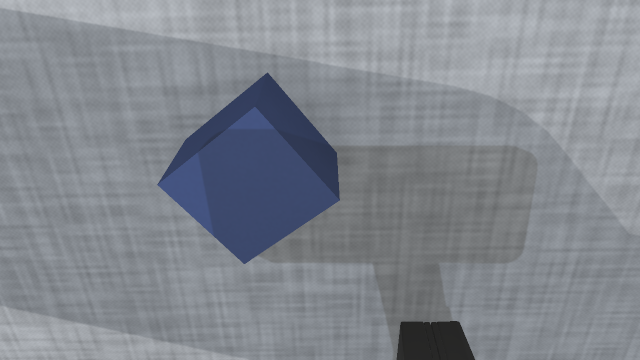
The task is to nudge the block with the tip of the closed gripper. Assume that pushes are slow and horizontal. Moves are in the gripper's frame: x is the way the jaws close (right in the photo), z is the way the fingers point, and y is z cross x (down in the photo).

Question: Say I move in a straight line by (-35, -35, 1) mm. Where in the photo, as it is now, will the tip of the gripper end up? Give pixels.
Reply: (257, 221)

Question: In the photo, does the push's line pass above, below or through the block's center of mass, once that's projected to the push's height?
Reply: Below it

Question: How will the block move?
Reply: It slides, and turns clockwise by about 35° (seen from above).

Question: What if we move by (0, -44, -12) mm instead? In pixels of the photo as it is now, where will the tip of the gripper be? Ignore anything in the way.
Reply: (469, 222)
